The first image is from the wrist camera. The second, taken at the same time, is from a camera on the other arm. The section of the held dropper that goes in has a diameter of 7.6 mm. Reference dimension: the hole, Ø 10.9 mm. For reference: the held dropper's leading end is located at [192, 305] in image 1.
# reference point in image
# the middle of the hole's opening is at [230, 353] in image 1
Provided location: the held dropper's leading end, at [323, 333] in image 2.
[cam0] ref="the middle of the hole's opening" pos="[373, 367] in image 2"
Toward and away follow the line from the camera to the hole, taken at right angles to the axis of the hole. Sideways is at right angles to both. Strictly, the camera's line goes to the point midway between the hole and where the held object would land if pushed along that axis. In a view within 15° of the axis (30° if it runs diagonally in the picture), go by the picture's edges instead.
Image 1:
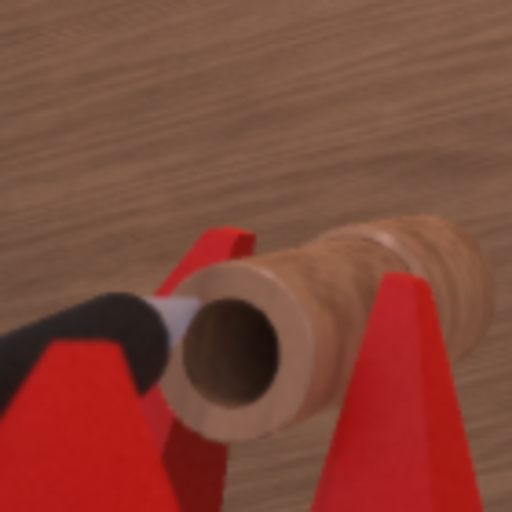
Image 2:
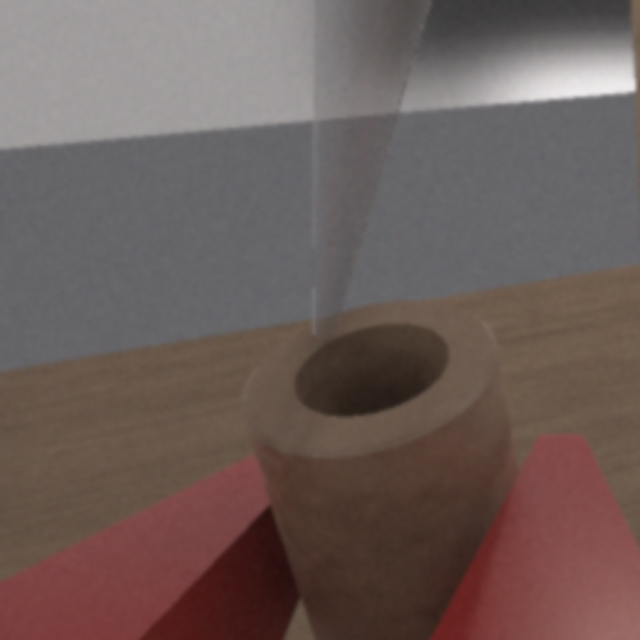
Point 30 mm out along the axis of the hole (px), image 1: [57, 407]
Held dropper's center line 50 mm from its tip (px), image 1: [44, 387]
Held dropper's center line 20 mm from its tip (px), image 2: [357, 99]
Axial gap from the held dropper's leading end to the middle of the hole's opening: 0.4 mm
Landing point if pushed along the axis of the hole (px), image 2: [324, 337]
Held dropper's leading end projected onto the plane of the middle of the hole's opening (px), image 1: [194, 304]
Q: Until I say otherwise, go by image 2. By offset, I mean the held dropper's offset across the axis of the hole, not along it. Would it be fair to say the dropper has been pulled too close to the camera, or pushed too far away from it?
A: pushed
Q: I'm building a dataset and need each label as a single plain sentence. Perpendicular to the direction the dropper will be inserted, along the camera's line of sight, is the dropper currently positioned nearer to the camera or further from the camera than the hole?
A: It is positioned further from the camera.
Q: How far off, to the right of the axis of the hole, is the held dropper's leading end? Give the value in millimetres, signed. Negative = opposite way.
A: -2.8
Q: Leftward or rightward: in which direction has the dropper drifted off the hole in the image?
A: Leftward
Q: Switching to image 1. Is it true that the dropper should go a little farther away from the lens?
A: No
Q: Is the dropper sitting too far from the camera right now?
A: Yes
